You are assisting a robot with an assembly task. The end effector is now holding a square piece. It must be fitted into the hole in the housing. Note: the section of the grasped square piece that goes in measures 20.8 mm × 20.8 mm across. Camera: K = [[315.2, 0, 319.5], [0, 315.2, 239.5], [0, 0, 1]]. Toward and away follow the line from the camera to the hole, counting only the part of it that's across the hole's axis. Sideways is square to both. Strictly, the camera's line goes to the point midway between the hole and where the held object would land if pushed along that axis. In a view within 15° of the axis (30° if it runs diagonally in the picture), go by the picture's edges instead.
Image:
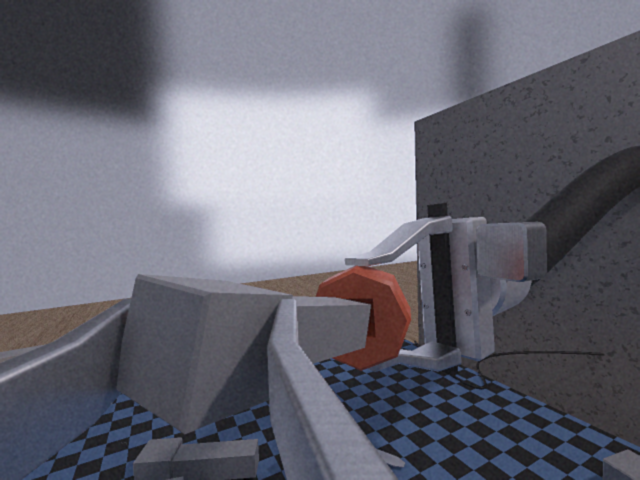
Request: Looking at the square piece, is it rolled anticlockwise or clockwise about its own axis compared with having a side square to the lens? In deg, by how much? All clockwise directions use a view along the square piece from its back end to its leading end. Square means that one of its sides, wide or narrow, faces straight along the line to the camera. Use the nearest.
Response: 18° clockwise
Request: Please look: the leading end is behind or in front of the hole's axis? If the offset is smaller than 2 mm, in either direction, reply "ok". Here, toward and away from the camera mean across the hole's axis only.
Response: in front
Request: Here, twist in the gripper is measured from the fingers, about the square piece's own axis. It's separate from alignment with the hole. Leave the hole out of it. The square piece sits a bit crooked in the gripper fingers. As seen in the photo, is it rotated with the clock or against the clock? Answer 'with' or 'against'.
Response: with
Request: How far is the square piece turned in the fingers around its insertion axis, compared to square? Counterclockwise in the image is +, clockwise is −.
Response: -10°
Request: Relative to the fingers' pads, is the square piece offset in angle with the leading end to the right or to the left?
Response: right
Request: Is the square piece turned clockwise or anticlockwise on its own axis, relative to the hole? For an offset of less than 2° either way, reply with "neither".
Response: clockwise
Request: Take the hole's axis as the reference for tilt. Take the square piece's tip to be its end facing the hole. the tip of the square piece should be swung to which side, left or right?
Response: left
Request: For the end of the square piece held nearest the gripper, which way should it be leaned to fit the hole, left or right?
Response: right
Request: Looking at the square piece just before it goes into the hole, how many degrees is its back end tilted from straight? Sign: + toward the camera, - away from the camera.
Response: +3°
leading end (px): (349, 321)
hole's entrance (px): (354, 317)
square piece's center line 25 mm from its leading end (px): (324, 324)
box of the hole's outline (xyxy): [334, 298, 375, 337]
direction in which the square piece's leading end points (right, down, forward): [0.51, 0.17, 0.84]
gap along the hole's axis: 18 mm
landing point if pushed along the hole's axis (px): (354, 312)
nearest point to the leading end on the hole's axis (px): (349, 327)
